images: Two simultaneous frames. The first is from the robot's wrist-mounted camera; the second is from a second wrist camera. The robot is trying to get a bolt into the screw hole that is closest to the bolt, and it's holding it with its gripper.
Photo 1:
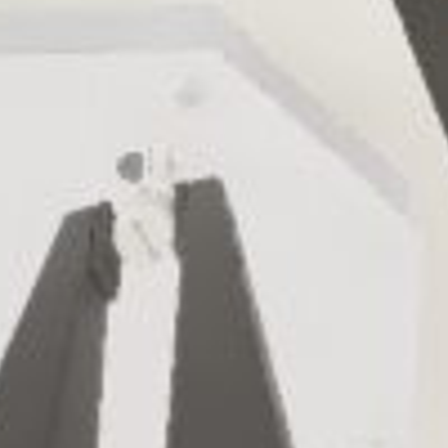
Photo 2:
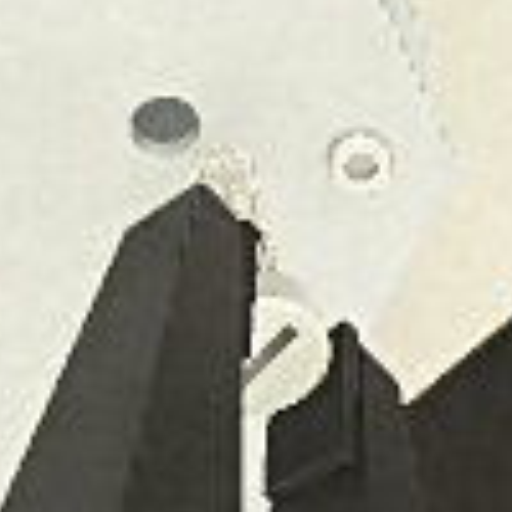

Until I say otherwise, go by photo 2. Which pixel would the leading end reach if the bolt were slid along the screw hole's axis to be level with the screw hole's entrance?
(222, 156)
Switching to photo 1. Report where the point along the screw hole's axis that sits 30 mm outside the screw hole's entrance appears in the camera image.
(127, 272)
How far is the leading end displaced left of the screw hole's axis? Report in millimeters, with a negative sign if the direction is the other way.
-4.2
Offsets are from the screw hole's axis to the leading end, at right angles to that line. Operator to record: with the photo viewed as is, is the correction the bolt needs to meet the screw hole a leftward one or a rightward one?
Leftward
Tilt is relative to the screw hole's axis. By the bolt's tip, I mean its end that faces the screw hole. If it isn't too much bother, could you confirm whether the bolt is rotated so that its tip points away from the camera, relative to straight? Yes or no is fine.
Yes
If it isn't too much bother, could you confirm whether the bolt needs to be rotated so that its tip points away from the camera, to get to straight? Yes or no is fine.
No
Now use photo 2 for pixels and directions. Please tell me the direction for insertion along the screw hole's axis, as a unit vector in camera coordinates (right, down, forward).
[-0.12, -0.56, 0.82]
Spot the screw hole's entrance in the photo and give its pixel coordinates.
(164, 126)
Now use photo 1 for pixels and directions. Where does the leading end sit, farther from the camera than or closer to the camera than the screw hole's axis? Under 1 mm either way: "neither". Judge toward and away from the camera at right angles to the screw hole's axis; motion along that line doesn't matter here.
Closer
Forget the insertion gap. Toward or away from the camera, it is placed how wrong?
Too much toward the camera
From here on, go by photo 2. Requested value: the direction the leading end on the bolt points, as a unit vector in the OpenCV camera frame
[-0.16, -0.50, 0.85]
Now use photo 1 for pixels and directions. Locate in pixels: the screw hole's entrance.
(134, 167)
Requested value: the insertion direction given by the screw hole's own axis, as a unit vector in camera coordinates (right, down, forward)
[-0.03, -0.48, 0.88]
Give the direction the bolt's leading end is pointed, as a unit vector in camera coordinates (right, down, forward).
[0.03, -0.42, 0.91]
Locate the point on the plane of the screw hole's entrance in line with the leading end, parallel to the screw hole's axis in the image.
(161, 150)
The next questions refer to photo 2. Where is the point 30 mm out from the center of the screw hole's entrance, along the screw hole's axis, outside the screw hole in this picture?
(180, 358)
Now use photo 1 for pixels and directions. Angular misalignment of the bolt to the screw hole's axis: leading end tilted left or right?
Right
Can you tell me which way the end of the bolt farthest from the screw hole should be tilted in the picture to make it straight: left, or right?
Right
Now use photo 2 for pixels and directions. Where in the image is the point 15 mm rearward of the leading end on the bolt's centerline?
(243, 268)
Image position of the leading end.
(223, 171)
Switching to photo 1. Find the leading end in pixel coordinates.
(161, 156)
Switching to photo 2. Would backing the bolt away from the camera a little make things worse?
Yes
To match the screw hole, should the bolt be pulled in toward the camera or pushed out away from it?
Pulled in
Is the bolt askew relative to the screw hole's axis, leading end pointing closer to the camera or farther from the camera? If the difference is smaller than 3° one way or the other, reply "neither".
Farther
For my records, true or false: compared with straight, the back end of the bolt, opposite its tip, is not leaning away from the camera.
True
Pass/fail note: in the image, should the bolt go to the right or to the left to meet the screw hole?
To the left
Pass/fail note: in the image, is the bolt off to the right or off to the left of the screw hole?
Off to the right
